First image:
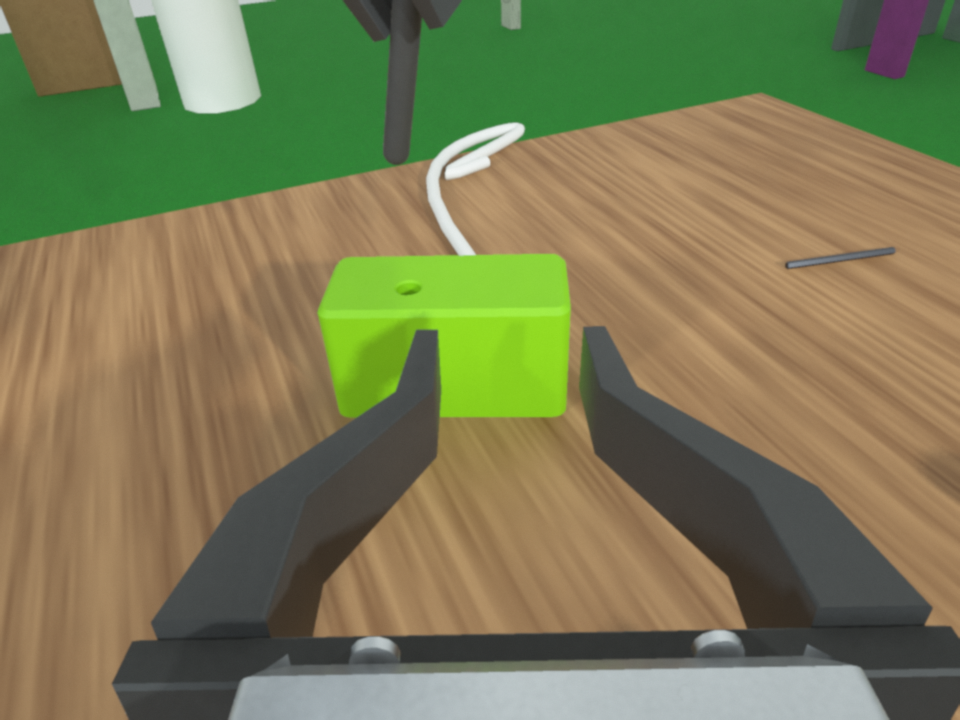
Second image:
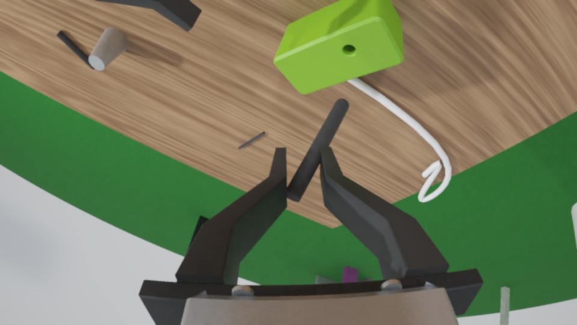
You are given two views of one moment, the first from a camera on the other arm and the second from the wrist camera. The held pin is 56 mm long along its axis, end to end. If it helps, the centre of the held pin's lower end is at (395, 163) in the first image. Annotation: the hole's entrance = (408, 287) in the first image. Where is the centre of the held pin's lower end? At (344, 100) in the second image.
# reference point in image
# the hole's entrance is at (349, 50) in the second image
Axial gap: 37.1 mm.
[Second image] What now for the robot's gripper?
Swing the held pin's rear end 14° right, pivoting on its tip. Move the held pin 1.7 mm left and 2.3 mm towards the camera. Then guide it straight in.
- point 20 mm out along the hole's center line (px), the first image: (400, 226)
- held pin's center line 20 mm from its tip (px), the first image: (400, 90)
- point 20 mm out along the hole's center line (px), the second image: (345, 73)
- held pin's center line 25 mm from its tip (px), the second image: (324, 138)
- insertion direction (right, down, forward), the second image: [0.23, -0.82, 0.52]
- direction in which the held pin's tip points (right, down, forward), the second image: [0.45, -0.76, 0.46]
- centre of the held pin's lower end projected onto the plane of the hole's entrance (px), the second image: (351, 54)
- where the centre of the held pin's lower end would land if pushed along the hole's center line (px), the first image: (409, 282)
